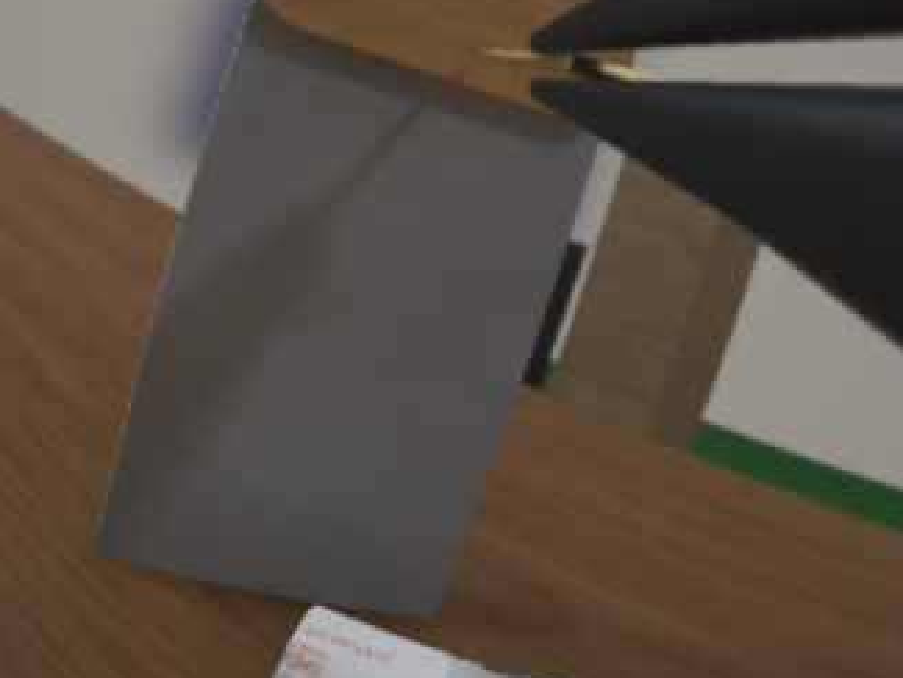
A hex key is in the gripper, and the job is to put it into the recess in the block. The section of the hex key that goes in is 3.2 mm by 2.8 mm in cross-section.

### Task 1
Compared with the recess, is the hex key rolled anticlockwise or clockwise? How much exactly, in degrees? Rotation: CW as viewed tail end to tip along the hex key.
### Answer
Unclear from this view: probably between 33° clockwise and 12° anticlockwise. A closer look or another angle would help.
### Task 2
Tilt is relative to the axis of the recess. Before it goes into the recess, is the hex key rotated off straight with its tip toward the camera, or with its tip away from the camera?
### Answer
It's rotated with its tip away from the camera.
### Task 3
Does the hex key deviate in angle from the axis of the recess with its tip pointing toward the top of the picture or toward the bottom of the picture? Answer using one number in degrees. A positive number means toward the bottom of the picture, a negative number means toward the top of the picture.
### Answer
-2
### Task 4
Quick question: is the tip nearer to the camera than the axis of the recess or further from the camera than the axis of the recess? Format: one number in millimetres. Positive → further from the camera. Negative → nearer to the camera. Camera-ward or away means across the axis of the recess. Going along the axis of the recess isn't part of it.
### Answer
-2.8
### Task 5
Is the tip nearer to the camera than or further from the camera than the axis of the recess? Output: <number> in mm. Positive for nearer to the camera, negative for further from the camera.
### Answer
2.8
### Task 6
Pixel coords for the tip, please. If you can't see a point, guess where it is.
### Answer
(485, 56)
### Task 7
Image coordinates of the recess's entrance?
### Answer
(489, 55)
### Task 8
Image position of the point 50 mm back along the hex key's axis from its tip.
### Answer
(576, 64)
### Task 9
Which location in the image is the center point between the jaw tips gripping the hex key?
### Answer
(549, 65)
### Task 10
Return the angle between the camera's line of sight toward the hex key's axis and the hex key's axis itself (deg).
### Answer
16°
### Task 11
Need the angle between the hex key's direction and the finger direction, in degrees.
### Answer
3°
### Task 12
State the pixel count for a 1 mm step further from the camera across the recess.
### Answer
4.5
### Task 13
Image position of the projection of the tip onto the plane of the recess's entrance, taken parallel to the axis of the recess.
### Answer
(477, 56)
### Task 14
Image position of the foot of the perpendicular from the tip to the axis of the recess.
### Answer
(498, 55)
